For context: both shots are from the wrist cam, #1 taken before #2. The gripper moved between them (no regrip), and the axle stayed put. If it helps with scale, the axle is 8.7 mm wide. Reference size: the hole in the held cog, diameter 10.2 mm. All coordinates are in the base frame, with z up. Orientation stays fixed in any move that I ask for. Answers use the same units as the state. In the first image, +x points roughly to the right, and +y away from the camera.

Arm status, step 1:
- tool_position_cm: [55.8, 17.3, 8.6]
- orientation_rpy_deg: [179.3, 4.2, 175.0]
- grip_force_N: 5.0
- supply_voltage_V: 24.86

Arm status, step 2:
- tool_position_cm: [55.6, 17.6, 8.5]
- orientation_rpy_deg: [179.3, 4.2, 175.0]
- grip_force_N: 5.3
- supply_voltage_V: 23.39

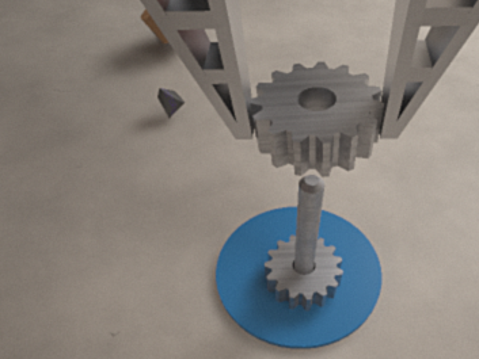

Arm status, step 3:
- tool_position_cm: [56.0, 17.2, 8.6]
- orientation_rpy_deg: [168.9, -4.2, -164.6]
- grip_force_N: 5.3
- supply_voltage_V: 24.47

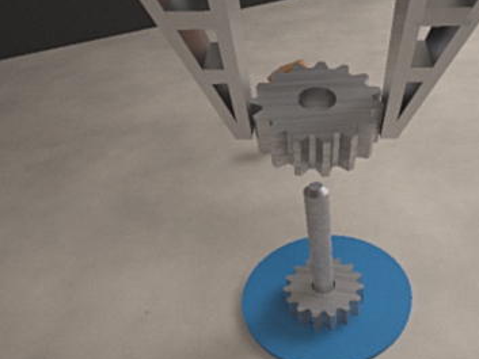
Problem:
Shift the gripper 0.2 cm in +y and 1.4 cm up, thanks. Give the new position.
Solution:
[56.0, 17.4, 10.0]
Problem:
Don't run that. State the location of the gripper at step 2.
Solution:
[55.6, 17.6, 8.5]
